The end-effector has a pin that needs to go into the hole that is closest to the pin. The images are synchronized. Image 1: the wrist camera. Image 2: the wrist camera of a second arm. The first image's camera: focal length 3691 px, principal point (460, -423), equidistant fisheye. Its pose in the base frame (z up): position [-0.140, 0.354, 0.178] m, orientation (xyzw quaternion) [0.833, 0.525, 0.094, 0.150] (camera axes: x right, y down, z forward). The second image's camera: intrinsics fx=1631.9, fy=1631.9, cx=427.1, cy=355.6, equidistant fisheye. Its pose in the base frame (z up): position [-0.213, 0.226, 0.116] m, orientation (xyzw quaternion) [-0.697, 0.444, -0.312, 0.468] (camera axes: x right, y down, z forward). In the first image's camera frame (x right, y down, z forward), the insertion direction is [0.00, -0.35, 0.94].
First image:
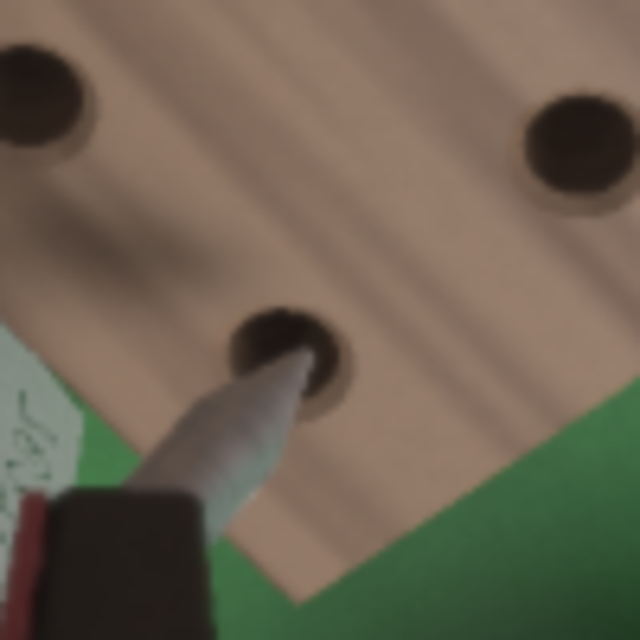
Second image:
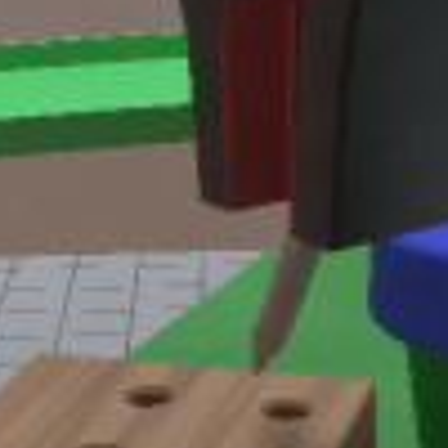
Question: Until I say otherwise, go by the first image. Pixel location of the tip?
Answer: (306, 354)
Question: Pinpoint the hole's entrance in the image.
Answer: (282, 364)
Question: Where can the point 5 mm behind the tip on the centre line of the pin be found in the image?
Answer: (250, 418)
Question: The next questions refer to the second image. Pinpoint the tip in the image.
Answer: (254, 375)
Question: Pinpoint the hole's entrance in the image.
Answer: (286, 408)
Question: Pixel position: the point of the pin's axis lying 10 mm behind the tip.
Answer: (279, 308)
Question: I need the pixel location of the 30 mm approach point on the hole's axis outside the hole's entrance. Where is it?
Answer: (284, 151)
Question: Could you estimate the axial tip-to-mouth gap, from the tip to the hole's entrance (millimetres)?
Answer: 4.6
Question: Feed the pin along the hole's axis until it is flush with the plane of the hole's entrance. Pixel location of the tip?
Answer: (255, 412)
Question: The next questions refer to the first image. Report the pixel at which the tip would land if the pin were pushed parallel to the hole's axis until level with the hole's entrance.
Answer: (310, 298)
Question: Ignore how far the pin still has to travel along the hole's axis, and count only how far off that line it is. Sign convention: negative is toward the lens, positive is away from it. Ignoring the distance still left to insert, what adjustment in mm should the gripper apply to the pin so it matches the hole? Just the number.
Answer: 3.5
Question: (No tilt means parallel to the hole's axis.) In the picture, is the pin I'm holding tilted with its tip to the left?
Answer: No
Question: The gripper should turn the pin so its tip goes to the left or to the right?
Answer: So the tip goes to the left.
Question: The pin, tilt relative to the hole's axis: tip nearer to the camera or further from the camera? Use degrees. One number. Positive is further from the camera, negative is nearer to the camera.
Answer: -5
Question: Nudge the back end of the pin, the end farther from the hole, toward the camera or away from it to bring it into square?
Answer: Toward the camera
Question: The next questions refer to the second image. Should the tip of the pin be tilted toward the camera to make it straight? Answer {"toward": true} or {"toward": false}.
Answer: {"toward": true}
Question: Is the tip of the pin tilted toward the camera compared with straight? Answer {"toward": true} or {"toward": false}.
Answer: {"toward": false}
